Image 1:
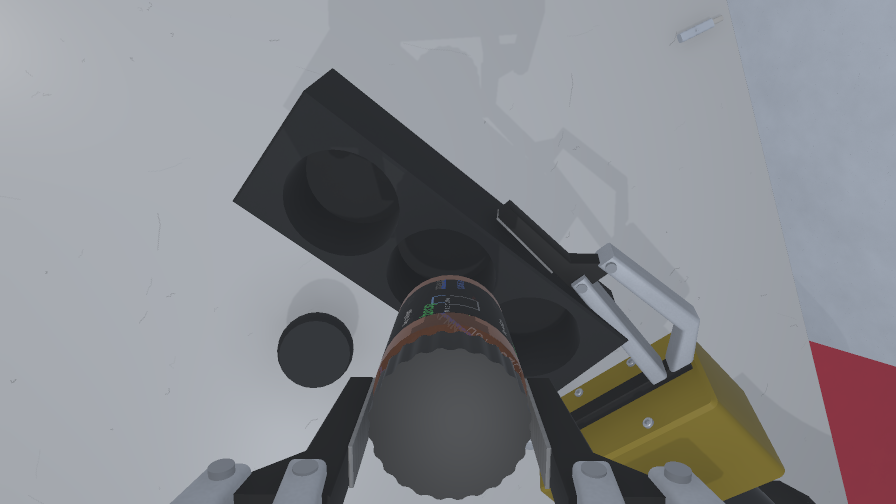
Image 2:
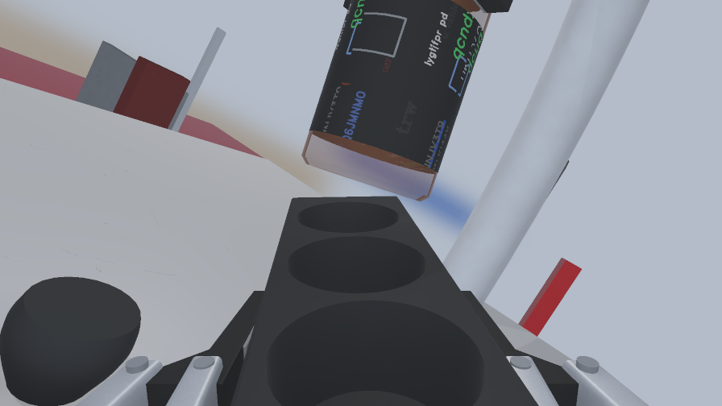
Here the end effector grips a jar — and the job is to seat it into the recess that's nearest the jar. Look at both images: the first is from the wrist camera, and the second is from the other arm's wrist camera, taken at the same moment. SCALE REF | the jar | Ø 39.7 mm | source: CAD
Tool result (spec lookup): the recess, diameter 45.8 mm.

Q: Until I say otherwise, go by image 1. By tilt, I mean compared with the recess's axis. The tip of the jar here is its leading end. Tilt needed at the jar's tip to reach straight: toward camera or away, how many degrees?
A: Toward, 22°

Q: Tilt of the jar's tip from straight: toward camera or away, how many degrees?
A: Away, 22°

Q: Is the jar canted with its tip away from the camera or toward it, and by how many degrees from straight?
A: Tip away from the camera, 22°

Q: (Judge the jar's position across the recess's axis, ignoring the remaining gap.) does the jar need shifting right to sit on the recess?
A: no

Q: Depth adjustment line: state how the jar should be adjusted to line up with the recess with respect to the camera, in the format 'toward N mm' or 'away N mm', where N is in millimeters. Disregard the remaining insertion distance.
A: toward 2.4 mm
